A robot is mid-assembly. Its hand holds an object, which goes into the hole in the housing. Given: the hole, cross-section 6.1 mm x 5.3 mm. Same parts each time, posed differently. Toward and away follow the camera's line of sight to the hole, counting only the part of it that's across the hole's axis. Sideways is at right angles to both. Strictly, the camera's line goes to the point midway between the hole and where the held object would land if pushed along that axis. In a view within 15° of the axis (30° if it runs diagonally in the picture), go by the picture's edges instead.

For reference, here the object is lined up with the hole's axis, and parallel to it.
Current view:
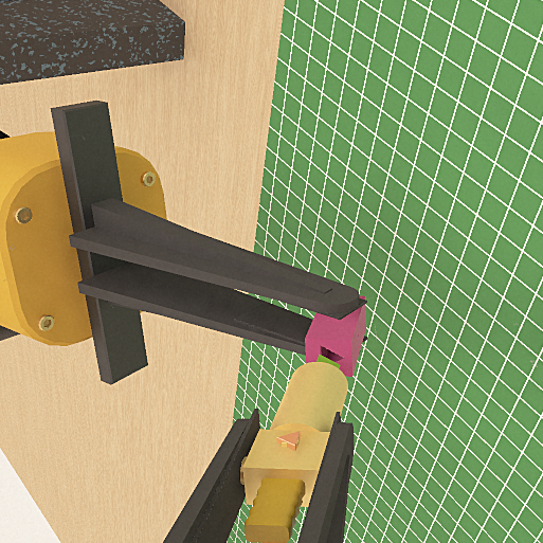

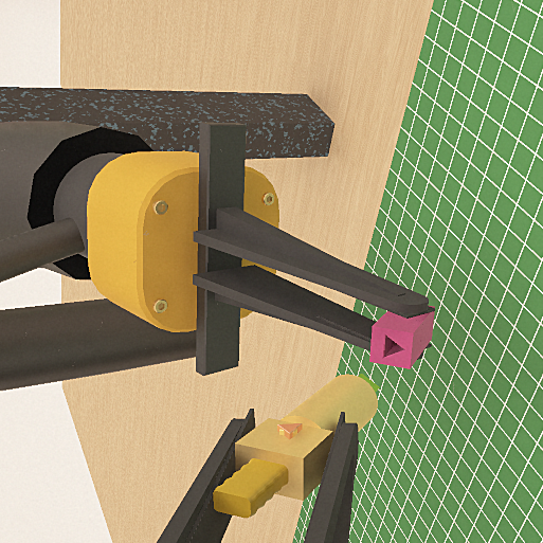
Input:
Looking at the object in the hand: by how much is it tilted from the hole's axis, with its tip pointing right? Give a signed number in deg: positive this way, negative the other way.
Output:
+6
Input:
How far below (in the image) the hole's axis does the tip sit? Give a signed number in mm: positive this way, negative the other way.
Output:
+2.4
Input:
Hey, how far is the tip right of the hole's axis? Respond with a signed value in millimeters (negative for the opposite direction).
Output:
0.0
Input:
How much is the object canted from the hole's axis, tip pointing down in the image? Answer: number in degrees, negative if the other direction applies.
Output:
+1
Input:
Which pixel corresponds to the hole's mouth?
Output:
(391, 347)
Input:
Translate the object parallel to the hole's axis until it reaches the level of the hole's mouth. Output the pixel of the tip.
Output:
(391, 356)

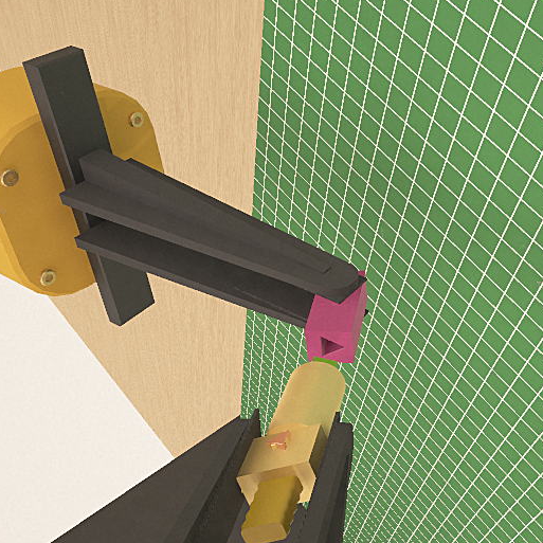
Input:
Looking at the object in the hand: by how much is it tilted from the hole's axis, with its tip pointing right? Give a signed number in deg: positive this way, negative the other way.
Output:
+3
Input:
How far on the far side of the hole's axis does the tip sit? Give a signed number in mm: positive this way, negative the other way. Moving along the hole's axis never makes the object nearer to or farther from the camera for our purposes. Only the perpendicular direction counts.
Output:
+1.7
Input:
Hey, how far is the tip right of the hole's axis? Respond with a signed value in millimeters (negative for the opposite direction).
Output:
-0.1
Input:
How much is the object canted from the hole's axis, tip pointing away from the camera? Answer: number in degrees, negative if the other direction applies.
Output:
+13
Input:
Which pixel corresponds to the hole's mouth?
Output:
(329, 347)
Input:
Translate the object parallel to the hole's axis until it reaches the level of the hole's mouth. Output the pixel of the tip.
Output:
(327, 352)

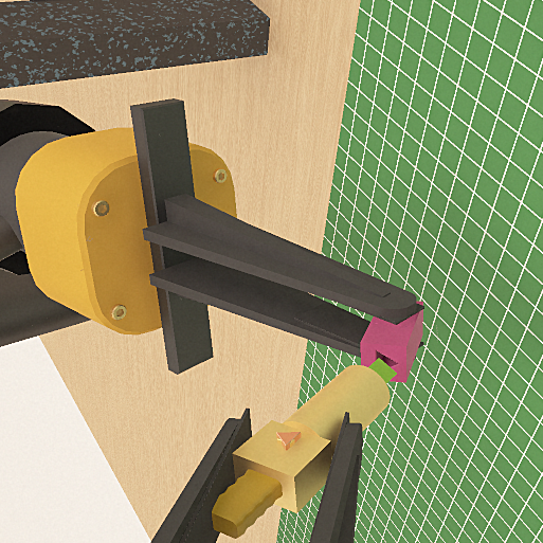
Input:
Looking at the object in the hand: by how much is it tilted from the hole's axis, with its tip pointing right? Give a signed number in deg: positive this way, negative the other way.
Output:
+17
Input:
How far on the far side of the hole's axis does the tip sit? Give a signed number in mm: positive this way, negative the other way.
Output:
-1.6
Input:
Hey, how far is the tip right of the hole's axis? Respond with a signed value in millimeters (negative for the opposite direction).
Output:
+1.0
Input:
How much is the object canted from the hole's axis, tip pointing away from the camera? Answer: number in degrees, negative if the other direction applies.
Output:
-8
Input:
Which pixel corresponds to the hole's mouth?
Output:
(383, 362)
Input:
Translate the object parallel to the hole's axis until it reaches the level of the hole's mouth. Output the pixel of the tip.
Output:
(389, 359)

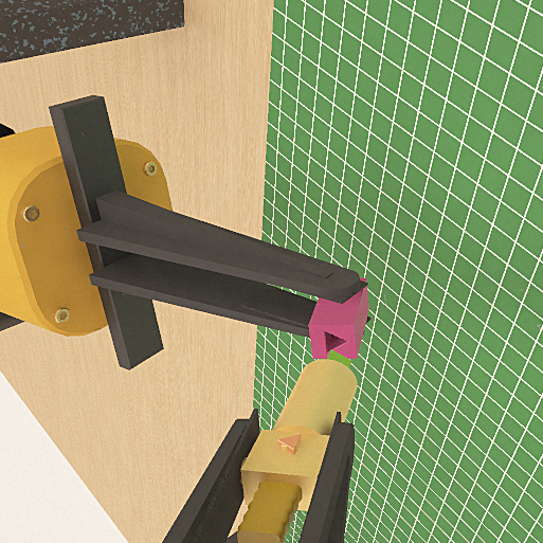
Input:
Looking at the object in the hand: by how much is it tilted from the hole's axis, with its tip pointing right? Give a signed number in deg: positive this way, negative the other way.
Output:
+5
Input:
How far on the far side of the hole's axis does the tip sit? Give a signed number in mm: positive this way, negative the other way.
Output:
-2.2
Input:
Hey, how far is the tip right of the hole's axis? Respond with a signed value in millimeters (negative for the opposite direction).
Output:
+2.5
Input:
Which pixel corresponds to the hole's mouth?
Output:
(332, 342)
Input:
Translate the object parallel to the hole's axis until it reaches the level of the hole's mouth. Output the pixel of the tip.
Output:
(344, 337)

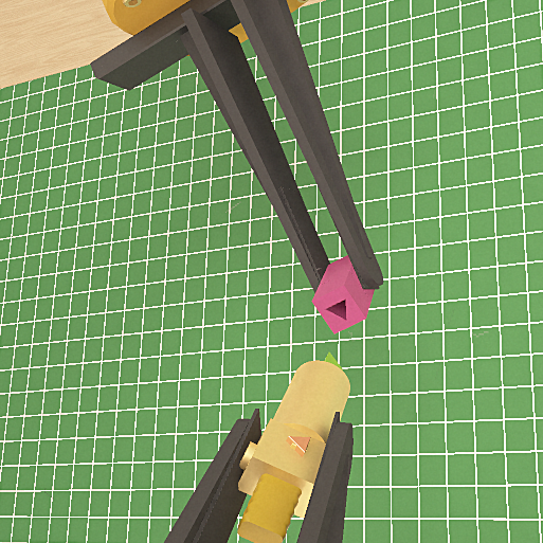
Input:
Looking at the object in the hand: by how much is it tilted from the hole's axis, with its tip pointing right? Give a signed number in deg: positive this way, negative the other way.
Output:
+2
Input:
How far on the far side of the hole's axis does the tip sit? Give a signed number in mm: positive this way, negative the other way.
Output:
+1.3
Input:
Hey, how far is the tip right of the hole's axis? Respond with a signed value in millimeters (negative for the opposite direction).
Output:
+2.4
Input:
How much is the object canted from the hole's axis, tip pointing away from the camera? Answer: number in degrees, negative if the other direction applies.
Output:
-2
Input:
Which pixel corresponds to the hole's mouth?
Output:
(339, 310)
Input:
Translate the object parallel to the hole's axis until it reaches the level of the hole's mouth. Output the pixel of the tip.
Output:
(346, 317)

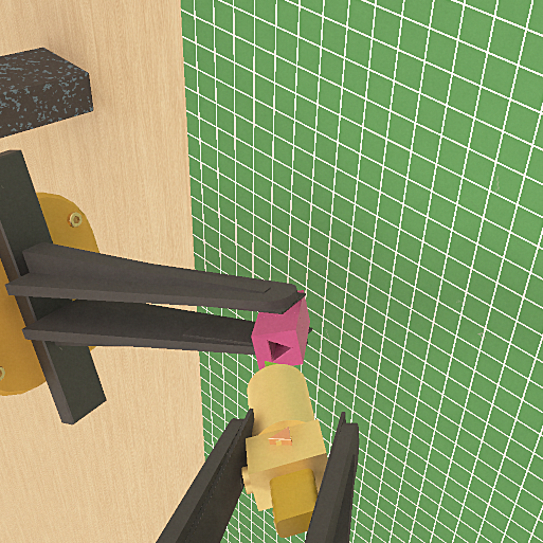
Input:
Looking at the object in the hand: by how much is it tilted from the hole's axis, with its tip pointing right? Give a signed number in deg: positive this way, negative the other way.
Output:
-10
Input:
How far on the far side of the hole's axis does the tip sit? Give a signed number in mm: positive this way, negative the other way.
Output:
-2.8
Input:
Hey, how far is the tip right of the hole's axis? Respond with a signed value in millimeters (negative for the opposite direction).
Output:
+0.2
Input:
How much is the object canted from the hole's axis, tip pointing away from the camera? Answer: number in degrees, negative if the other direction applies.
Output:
+4
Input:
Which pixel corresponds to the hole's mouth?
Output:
(277, 350)
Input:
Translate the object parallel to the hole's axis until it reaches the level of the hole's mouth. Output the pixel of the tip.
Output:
(280, 340)

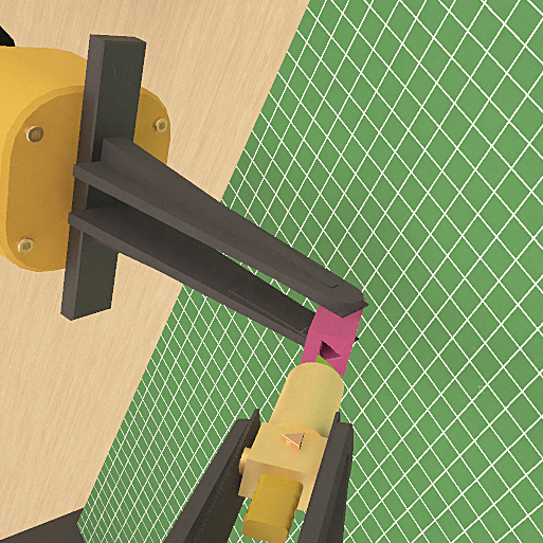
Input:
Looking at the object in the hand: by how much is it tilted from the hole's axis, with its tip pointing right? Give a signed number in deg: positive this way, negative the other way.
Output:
0
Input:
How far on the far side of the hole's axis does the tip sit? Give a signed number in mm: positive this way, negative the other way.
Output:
+0.1
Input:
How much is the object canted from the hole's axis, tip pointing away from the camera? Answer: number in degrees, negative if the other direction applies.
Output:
+1
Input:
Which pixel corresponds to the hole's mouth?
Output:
(326, 353)
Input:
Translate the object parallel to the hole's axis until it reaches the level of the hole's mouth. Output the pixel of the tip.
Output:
(326, 353)
